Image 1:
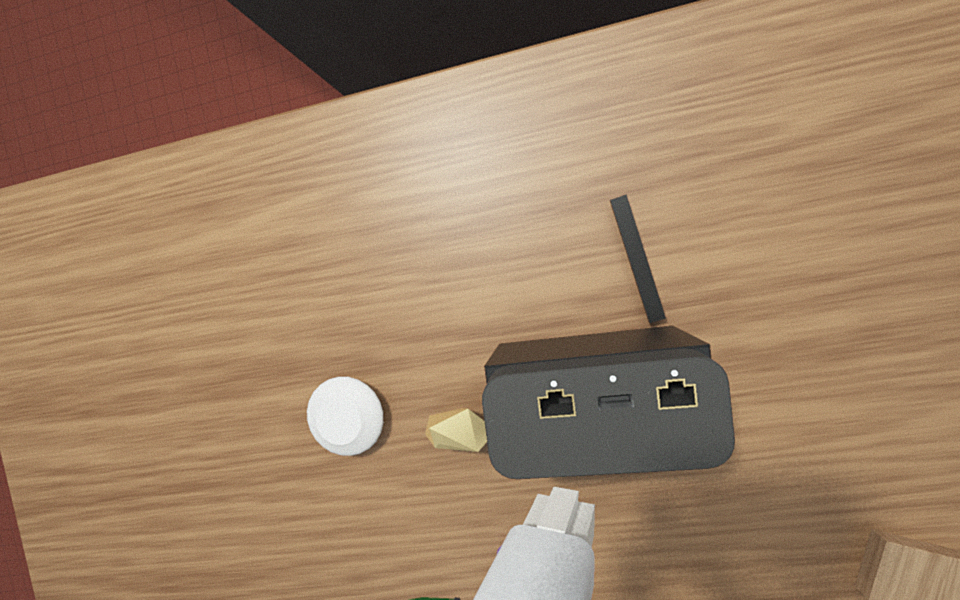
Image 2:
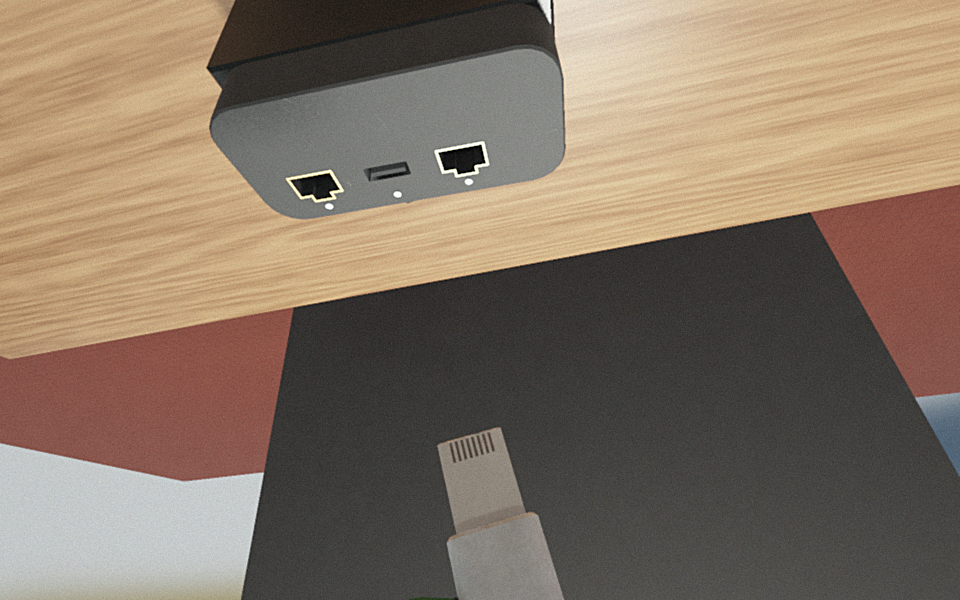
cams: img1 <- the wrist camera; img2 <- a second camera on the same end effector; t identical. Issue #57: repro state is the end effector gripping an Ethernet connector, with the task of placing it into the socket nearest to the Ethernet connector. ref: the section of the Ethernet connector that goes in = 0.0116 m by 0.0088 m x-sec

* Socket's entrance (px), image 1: (556, 406)
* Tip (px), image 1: (565, 513)
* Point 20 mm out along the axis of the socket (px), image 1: (557, 425)
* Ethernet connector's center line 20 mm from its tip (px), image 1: (543, 577)
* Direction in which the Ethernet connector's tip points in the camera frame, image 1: [0.36, -0.10, 0.93]
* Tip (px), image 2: (470, 440)
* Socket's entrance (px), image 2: (462, 157)
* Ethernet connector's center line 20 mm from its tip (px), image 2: (500, 560)
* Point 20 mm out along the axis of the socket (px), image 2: (465, 214)
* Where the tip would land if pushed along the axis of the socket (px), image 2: (458, 159)
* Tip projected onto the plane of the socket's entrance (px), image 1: (559, 405)

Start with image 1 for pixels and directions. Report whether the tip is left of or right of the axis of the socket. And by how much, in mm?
Right, 1.2 mm

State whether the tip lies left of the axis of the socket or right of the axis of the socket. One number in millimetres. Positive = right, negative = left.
+1.2

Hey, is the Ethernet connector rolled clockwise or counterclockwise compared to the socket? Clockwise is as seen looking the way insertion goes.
Clockwise

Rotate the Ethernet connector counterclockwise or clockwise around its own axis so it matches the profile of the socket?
Counterclockwise

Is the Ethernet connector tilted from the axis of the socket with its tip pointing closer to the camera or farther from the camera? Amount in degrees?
Closer, 1°

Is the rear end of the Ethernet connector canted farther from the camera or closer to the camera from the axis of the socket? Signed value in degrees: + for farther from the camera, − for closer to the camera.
+1

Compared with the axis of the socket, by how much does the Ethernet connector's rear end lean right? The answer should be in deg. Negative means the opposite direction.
-12

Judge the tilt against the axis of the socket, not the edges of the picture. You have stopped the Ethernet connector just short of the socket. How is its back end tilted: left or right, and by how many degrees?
Left, 12°

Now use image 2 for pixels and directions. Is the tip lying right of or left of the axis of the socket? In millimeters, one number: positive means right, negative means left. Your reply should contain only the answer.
-1.1

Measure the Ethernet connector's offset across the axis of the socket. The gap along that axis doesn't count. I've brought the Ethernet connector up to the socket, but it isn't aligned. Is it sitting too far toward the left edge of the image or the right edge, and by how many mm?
The left edge, 1.1 mm
